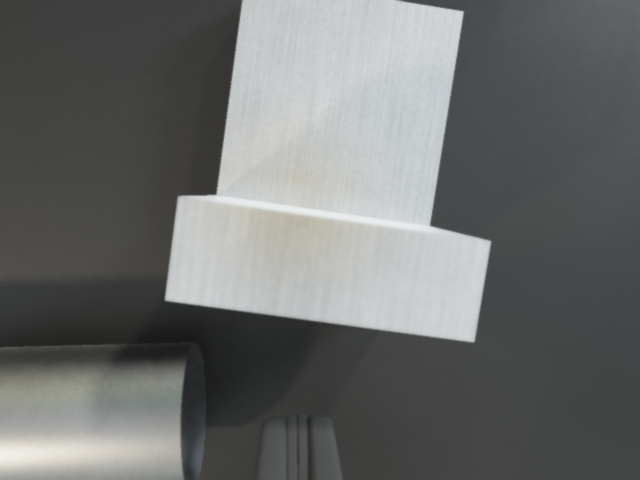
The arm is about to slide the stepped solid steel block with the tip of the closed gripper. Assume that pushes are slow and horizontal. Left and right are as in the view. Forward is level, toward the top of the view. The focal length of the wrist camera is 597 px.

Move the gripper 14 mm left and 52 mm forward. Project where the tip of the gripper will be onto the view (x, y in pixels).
(233, 190)

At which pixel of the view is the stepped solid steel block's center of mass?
(328, 183)

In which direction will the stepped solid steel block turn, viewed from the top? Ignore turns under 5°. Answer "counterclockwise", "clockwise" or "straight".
clockwise

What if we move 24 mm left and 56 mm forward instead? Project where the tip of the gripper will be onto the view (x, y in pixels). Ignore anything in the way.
(185, 173)

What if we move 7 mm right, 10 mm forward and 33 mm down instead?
(322, 345)

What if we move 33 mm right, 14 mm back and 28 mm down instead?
(417, 434)

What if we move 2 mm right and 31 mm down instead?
(305, 382)

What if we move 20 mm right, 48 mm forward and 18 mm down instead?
(379, 208)

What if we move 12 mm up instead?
(297, 450)
